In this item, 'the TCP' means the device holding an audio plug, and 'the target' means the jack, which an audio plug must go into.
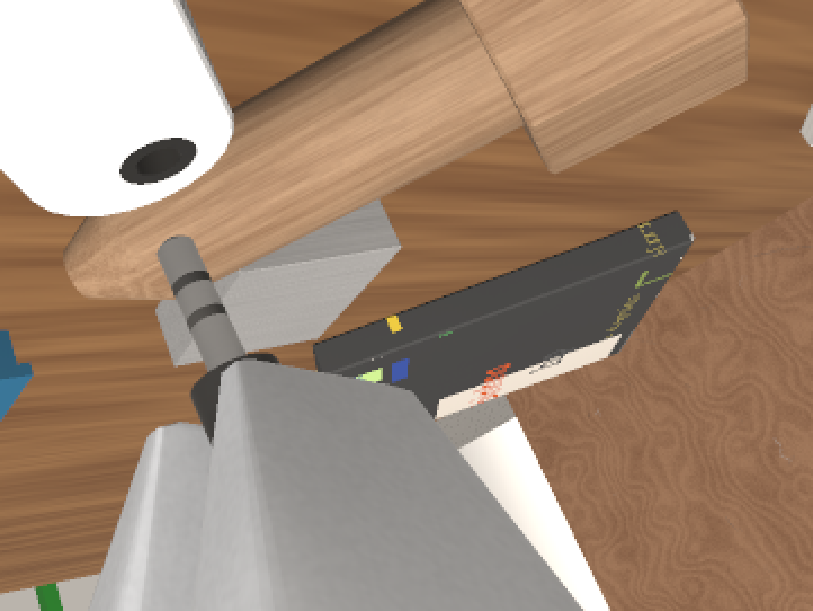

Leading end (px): [173, 243]
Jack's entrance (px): [158, 161]
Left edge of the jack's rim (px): [136, 169]
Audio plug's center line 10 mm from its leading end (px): [215, 338]
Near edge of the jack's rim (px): [154, 150]
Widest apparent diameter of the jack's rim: 48 px
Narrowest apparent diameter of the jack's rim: 23 px
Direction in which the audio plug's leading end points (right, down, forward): [-0.34, -0.78, 0.52]
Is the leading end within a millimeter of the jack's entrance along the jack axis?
No
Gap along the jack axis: 7 mm
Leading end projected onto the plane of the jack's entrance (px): [150, 181]
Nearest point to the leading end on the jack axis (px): [182, 225]
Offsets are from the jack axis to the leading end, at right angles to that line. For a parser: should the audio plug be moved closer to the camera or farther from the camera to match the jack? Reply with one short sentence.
It should be moved closer to the camera.
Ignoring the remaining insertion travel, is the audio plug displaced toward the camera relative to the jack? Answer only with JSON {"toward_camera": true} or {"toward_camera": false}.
{"toward_camera": false}
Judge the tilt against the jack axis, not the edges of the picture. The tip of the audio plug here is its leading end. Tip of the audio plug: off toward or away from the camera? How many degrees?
Away, 5.2°
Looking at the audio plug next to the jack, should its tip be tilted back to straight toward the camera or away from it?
Its tip should be tilted back toward the camera.
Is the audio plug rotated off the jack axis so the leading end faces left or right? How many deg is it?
Left, 3.9 degrees
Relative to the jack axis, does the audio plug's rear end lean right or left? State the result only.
Right
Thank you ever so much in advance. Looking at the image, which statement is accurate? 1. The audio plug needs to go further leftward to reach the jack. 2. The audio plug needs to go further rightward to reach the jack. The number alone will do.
2
